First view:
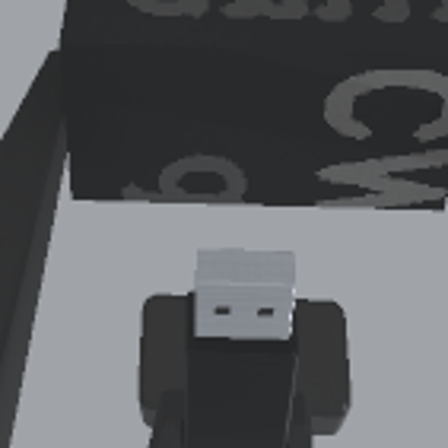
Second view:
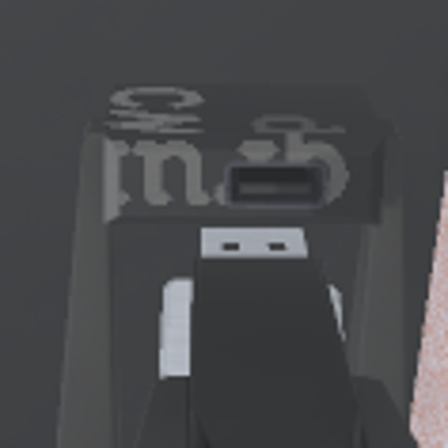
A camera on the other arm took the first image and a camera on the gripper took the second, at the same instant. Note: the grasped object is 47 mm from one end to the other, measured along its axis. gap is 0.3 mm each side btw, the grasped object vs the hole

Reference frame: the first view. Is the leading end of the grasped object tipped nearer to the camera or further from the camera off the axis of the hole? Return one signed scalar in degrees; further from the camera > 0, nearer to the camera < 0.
0

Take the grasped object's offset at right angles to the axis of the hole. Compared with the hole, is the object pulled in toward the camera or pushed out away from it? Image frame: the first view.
Pushed out

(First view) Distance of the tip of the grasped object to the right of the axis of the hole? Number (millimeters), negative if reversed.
+4.3

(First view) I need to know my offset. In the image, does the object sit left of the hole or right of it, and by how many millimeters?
Right of it, 4.3 mm
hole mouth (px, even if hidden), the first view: [214, 161]
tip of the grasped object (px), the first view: [245, 266]
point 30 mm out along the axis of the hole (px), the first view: [208, 312]
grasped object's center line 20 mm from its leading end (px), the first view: [239, 354]
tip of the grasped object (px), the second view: [251, 244]
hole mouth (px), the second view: [275, 184]
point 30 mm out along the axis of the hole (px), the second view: [294, 284]
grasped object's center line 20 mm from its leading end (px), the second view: [260, 325]
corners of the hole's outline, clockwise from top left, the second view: [229, 166], [322, 167], [321, 202], [229, 202]
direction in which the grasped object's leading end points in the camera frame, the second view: [-0.01, -0.24, 0.97]
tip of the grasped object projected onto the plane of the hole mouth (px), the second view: [243, 180]
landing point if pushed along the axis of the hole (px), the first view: [254, 157]
